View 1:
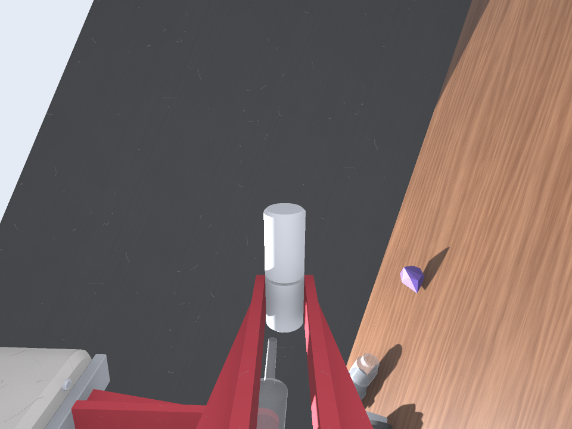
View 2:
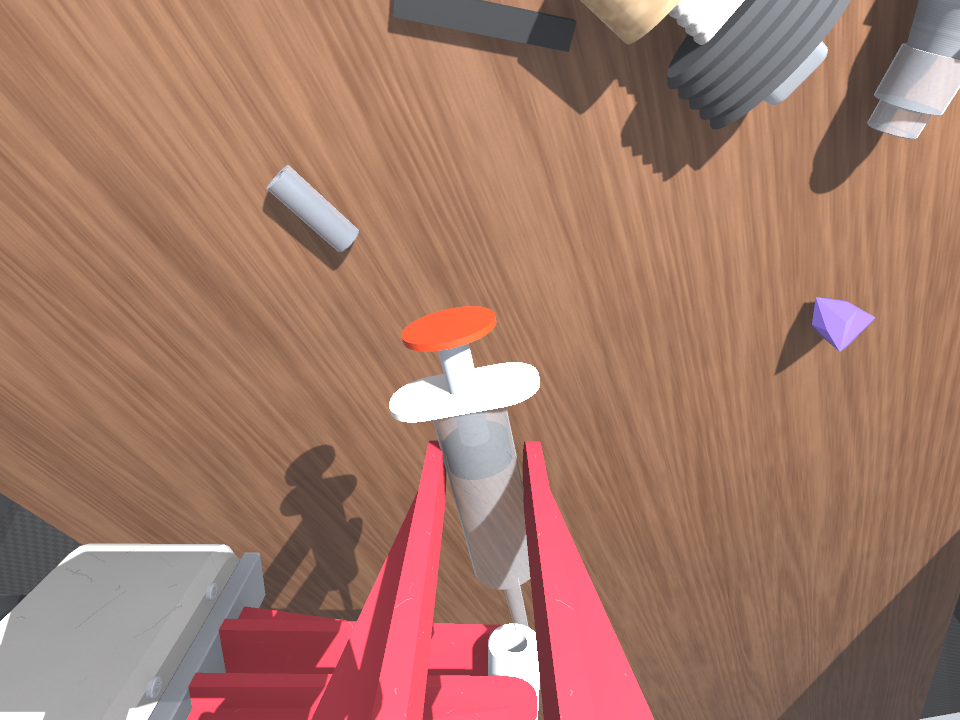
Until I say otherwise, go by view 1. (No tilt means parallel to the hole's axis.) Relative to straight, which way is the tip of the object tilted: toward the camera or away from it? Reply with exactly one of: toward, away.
away

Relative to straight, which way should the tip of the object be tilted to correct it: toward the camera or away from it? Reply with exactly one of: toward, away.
toward

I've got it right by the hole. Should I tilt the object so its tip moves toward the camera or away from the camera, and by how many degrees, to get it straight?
Tip toward the camera, 12°

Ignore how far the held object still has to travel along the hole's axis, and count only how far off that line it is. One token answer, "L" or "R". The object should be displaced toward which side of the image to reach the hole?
R

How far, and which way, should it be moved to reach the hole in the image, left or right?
5 mm right

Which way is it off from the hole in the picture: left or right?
Left

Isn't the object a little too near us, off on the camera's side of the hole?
No

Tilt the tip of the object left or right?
Left

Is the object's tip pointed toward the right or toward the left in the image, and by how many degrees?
Toward the right, 5°

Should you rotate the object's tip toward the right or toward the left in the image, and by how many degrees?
Toward the left, 5°
